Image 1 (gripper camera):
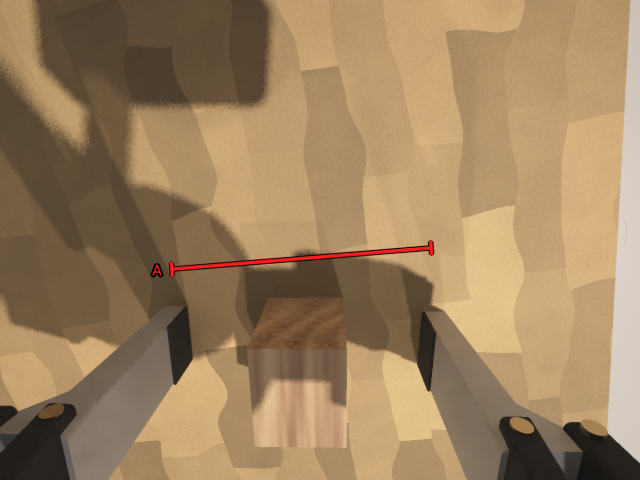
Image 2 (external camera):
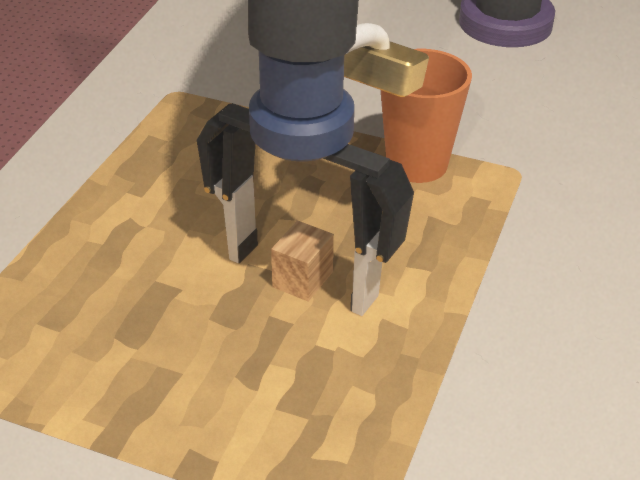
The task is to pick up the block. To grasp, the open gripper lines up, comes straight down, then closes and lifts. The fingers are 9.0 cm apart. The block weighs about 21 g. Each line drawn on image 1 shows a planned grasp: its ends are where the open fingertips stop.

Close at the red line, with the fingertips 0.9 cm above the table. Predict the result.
The fingers miss it, and close on air.
